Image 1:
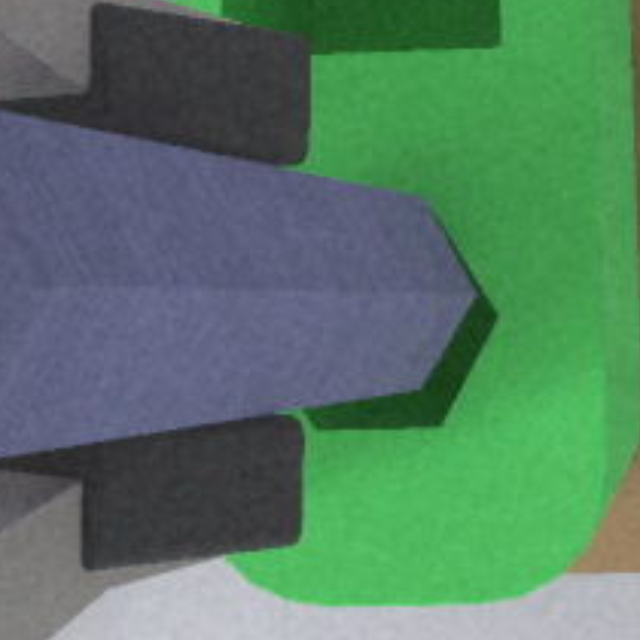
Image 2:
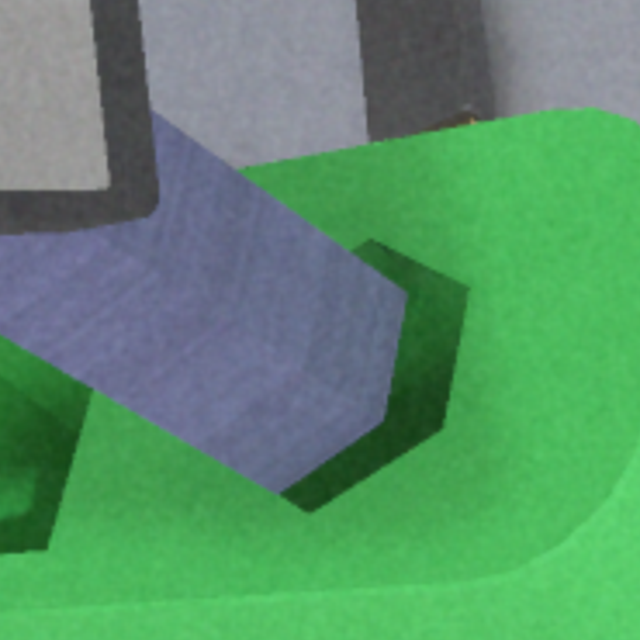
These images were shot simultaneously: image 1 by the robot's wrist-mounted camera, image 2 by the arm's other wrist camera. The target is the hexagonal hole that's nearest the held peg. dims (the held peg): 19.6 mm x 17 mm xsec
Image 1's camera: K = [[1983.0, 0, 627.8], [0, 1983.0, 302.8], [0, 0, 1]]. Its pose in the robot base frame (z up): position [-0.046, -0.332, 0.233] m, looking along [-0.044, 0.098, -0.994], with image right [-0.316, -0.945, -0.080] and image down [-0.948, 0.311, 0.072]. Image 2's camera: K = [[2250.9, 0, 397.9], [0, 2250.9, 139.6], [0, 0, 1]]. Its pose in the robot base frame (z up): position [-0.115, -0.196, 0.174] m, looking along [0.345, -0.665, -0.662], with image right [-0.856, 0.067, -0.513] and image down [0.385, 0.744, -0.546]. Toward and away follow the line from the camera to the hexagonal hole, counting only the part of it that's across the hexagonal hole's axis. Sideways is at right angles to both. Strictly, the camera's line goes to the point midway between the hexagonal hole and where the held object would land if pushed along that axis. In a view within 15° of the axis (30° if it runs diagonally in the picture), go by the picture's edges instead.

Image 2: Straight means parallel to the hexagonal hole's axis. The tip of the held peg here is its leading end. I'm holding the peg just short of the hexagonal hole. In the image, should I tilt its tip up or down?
Down

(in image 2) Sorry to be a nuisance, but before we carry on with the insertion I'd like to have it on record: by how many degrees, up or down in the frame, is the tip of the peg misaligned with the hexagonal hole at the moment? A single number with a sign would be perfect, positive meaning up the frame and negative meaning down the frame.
+6°
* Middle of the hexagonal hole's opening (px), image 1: [373, 319]
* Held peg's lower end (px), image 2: [303, 367]
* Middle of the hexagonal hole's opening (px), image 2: [341, 371]
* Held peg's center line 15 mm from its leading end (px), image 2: [168, 280]
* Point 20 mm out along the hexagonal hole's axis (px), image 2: [181, 227]

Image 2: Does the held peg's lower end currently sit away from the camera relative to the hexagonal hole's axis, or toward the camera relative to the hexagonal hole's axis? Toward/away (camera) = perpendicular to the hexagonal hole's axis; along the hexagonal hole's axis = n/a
Away

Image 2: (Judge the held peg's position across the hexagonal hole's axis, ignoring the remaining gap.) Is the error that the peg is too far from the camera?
Yes
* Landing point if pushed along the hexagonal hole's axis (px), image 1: [371, 291]
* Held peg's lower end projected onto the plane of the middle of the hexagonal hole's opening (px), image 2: [311, 375]
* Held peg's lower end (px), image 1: [369, 292]
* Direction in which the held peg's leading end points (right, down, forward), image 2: [0.59, 0.47, 0.66]

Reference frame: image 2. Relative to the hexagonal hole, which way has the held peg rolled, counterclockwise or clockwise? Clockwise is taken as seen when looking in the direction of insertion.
Clockwise

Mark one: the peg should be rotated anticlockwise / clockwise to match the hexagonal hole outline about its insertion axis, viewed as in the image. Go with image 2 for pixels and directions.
anticlockwise
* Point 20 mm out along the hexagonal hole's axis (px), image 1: [320, 340]
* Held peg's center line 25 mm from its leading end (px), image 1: [274, 290]

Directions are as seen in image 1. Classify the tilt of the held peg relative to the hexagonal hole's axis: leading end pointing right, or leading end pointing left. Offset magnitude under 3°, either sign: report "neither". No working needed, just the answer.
Right
